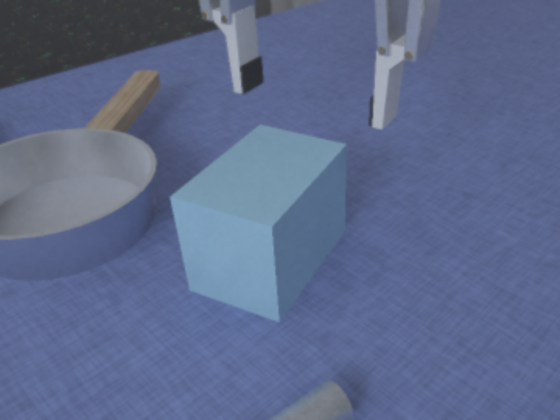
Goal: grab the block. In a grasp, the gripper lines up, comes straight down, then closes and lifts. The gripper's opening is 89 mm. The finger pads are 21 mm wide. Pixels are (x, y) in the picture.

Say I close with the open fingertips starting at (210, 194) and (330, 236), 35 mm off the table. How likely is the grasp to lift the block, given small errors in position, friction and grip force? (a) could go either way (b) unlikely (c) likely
c
